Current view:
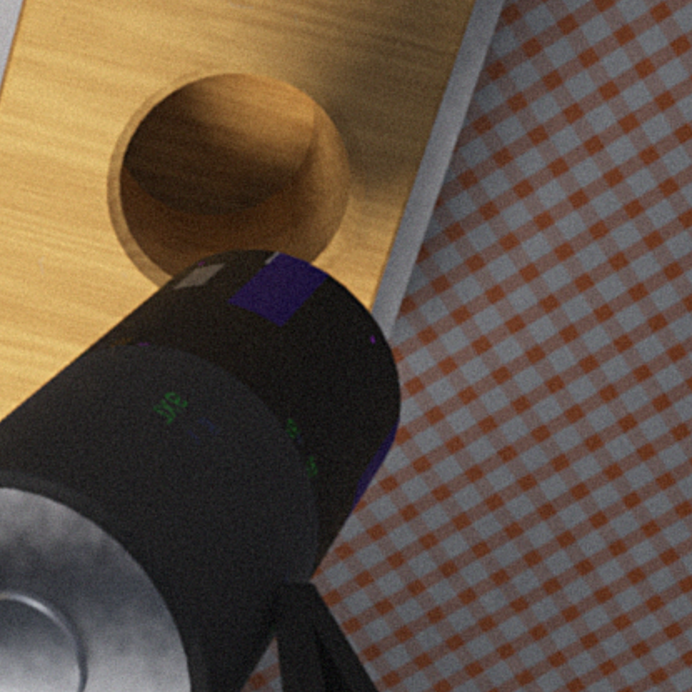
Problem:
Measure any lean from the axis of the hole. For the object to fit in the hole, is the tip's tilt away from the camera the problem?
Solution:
Yes
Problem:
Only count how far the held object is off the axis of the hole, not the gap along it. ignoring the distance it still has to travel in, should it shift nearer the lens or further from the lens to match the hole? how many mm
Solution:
nearer the lens, 10 mm
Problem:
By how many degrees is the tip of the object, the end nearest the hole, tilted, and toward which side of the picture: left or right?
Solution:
25° to the right
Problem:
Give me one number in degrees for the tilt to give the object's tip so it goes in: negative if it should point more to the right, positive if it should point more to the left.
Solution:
+25°
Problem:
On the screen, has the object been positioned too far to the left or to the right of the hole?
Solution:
It has been positioned too far to the left.
